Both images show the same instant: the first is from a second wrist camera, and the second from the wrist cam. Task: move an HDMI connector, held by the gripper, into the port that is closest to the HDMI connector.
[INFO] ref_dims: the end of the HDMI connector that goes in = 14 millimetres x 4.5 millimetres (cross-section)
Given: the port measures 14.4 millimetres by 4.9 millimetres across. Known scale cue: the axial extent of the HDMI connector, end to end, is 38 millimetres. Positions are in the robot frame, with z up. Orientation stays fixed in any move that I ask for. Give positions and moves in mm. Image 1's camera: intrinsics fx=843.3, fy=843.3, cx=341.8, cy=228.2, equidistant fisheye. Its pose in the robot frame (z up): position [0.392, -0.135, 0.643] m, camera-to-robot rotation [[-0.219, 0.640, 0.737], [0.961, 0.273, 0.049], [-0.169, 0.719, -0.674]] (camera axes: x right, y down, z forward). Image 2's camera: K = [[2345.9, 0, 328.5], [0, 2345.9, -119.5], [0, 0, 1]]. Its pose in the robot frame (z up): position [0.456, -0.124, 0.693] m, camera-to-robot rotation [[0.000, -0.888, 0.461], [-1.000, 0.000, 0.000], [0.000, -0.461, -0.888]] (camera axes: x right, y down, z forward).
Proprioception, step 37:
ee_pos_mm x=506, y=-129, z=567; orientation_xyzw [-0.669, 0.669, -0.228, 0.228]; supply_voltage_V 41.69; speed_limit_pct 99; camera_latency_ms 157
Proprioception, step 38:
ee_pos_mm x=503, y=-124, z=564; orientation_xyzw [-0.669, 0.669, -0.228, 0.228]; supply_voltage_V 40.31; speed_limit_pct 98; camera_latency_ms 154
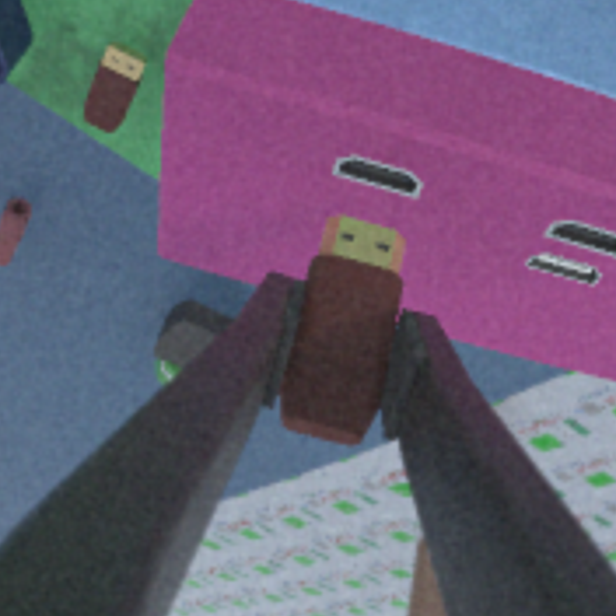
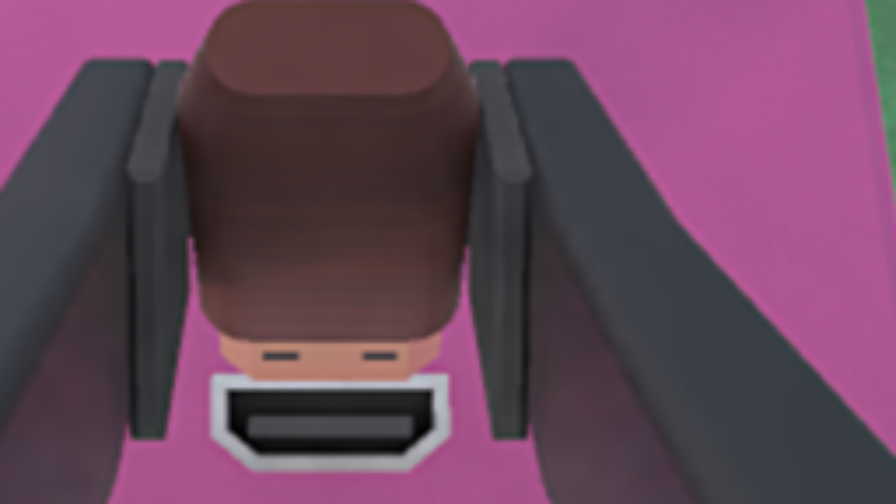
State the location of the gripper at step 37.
x=506, y=-129, z=567

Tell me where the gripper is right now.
x=503, y=-124, z=564

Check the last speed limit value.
98%

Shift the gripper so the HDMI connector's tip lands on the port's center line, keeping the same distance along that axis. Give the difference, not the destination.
x=0, y=0, z=0

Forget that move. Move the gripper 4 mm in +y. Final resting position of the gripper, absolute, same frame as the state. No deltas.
x=503, y=-120, z=564
